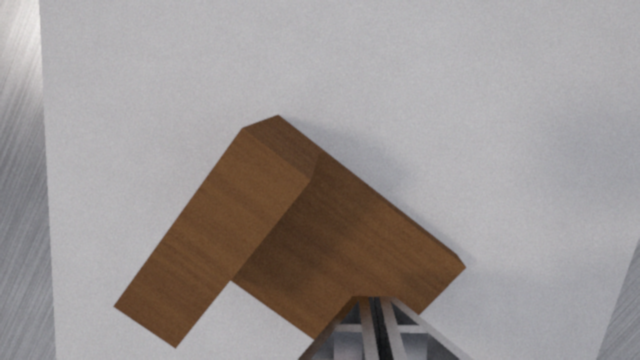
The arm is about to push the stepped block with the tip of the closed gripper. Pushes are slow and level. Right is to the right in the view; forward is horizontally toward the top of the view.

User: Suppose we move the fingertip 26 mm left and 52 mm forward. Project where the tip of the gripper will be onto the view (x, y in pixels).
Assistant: (281, 136)

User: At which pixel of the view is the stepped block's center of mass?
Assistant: (285, 237)

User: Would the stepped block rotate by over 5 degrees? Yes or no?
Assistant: Yes

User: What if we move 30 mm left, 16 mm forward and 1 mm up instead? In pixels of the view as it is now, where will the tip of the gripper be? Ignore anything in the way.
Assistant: (270, 263)

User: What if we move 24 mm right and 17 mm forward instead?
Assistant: (461, 261)
